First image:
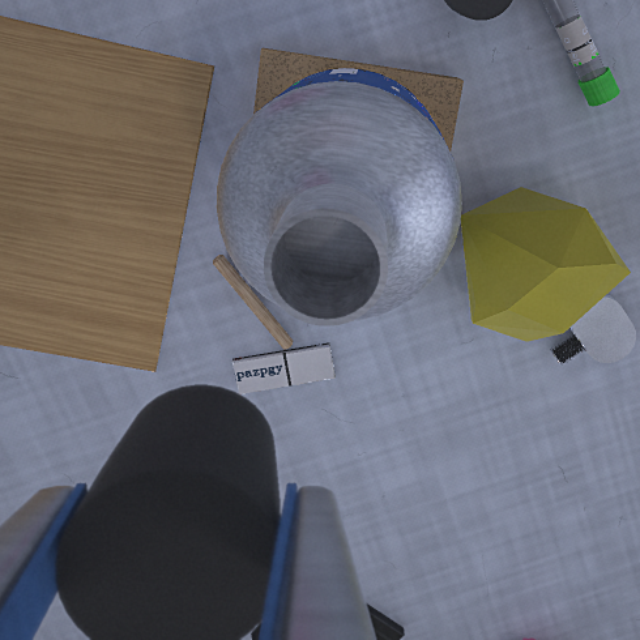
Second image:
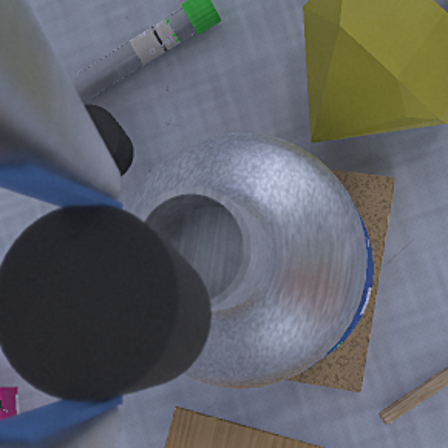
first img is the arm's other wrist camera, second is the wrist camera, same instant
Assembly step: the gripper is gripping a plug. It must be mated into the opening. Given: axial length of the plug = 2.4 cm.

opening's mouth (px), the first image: (325, 268)
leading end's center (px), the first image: (200, 452)
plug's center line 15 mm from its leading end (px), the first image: (183, 519)
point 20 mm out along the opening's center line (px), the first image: (318, 302)
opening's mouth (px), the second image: (189, 248)
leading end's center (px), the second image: (143, 316)
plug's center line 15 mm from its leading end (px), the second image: (108, 307)
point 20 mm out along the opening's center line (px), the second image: (165, 242)
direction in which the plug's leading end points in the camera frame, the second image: [0.21, 0.10, 0.97]
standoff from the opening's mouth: 59 mm
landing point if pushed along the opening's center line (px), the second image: (222, 312)
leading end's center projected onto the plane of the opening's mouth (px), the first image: (263, 299)
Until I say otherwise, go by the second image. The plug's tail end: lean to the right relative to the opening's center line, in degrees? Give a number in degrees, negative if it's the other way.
-2
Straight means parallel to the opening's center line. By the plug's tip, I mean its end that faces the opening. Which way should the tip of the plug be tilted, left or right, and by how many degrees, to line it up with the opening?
Left, 2 degrees
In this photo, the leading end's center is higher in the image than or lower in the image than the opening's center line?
lower
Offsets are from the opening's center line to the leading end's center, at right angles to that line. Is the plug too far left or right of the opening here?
right
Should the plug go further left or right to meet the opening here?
left
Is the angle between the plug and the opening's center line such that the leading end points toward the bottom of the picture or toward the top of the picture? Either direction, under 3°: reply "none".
down
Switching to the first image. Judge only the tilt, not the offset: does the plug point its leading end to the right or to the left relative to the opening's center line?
left
